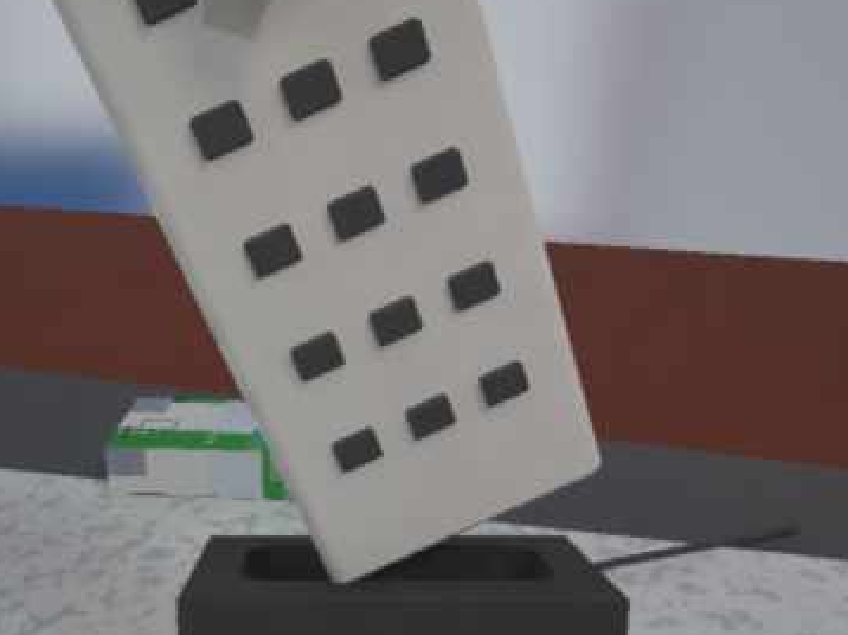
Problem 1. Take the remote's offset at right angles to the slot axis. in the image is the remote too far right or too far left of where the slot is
too far right
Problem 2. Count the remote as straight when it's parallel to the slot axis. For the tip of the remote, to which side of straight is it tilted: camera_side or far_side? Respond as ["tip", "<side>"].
["tip", "far_side"]
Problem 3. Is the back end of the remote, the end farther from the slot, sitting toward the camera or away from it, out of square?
Toward the camera
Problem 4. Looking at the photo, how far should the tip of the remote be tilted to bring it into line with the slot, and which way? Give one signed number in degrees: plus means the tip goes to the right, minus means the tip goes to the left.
-19°
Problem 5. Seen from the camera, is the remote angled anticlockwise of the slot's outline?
Yes
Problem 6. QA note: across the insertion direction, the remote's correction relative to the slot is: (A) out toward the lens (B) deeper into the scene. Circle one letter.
B
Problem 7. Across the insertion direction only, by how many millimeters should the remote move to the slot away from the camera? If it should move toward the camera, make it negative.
+3.3 mm
